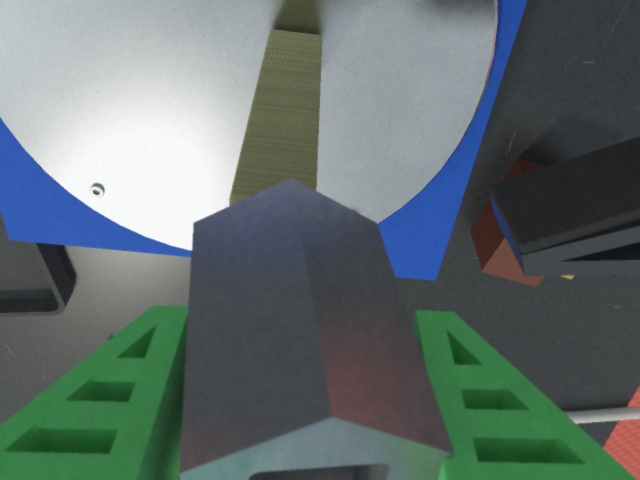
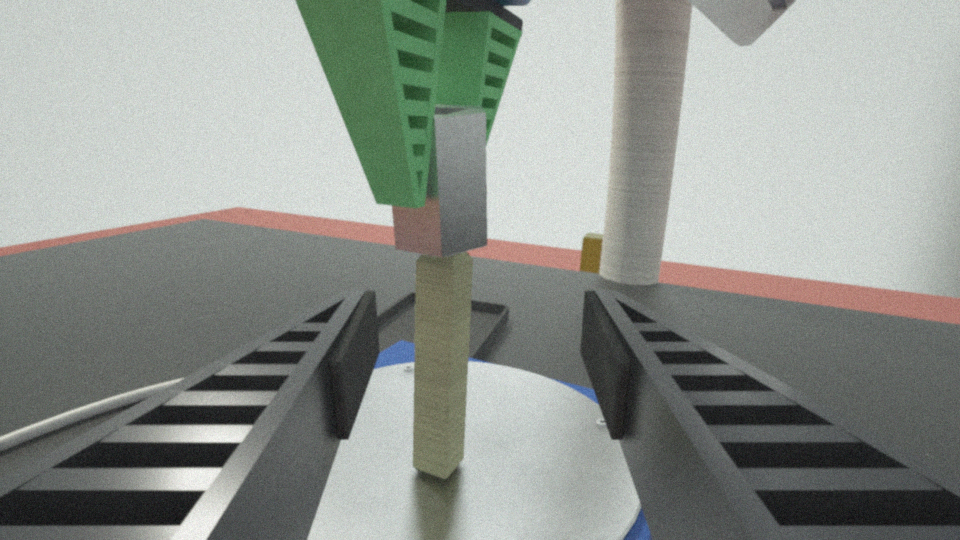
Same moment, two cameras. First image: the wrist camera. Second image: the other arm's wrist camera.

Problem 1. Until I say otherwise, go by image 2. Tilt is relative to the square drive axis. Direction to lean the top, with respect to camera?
Away from the camera.
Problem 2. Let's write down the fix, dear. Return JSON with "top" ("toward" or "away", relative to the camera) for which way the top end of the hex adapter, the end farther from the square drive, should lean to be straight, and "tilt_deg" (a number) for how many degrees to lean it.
{"top": "away", "tilt_deg": 8}
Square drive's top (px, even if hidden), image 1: [269, 239]
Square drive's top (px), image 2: [445, 252]
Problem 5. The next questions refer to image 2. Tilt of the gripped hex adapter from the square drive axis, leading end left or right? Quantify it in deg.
4° right
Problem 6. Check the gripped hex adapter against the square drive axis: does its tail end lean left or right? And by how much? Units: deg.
4° left
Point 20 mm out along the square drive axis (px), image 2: [447, 183]
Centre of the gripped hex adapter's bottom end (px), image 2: [441, 239]
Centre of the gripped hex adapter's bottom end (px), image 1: [283, 260]
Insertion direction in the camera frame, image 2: [-0.05, 0.96, 0.27]
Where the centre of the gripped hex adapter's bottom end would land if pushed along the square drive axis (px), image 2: [441, 254]
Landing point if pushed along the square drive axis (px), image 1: [285, 241]
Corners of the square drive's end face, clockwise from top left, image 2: [420, 253], [438, 247], [469, 252], [452, 259]
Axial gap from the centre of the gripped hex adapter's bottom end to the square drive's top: 4.5 mm
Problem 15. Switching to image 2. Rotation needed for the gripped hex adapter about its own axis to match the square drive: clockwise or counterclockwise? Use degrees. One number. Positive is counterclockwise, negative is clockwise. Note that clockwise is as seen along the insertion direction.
0
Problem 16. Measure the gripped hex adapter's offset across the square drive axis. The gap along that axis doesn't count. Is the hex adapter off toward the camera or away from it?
toward
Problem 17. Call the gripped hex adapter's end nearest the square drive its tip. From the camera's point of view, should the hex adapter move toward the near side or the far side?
Toward the far side.
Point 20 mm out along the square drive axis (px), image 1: [255, 342]
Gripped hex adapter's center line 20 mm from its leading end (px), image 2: [438, 169]
